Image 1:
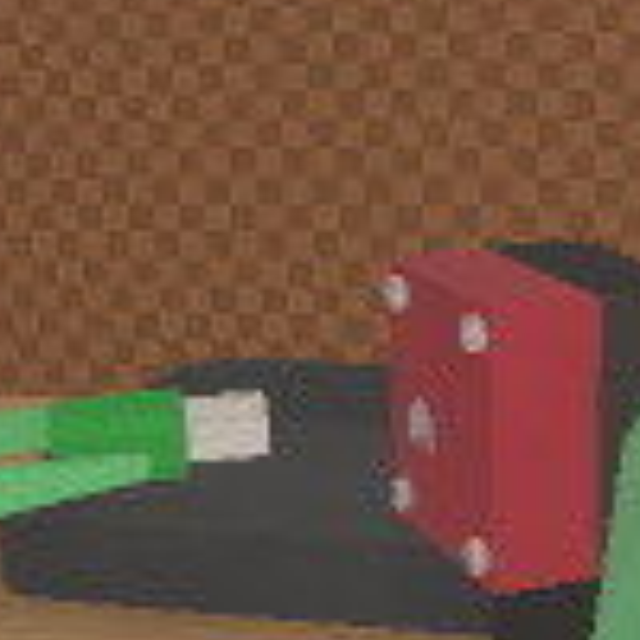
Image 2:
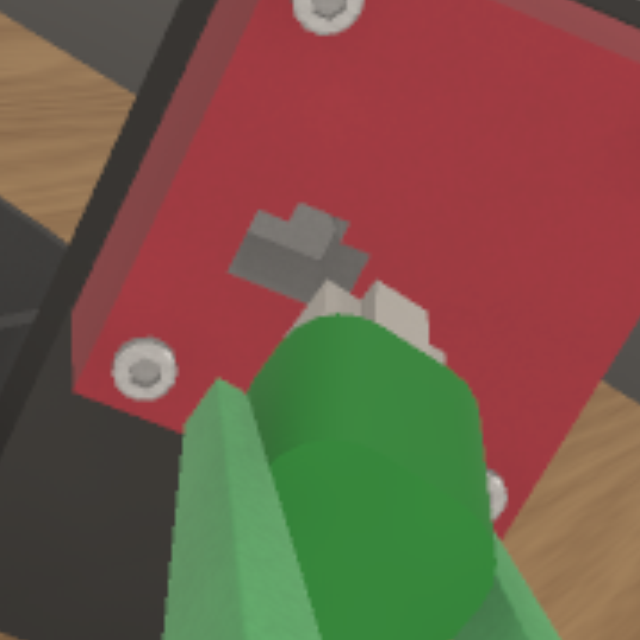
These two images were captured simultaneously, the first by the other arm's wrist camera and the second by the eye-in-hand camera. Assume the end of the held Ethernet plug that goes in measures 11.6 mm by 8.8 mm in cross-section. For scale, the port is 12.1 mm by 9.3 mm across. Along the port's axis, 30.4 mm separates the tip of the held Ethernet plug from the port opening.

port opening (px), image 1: (421, 428)
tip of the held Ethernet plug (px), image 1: (265, 424)
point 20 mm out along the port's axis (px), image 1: (321, 443)
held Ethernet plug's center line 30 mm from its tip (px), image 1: (101, 440)
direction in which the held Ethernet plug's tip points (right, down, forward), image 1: [0.96, -0.10, 0.25]
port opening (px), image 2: (298, 263)
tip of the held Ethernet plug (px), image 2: (362, 346)
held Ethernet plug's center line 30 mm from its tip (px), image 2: (358, 498)
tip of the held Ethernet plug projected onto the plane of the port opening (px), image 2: (320, 218)
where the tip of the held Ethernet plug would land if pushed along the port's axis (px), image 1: (420, 403)
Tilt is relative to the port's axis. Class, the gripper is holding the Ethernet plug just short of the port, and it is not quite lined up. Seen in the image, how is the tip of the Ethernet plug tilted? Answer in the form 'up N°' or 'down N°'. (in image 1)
down 3°
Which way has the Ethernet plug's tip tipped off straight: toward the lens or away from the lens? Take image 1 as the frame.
Toward the lens, by 9°.
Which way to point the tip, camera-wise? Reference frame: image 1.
Away from the camera.
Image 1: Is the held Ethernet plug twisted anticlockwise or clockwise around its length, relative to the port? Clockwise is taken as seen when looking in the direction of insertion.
clockwise
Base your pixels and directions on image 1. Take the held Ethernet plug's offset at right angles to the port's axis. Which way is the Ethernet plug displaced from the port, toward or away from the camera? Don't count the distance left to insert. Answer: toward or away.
toward
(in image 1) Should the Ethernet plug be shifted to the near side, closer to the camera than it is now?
No
